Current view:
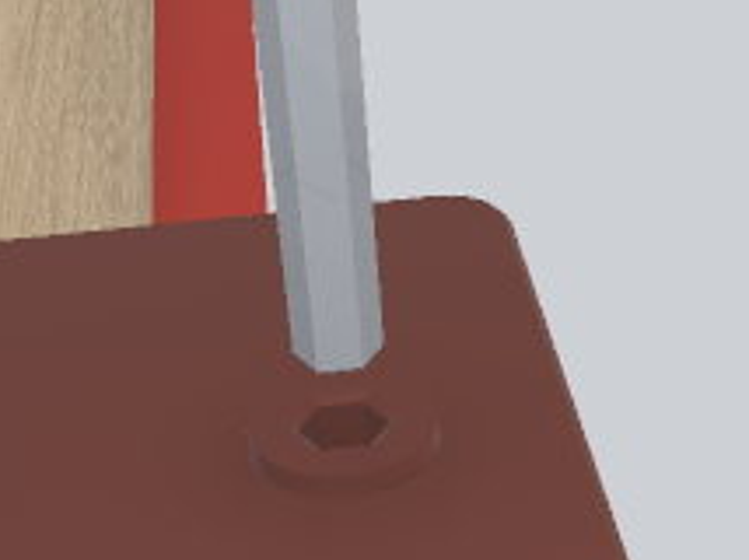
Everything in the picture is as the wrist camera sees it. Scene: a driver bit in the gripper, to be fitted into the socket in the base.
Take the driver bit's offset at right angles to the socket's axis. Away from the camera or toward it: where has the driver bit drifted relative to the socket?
Toward it
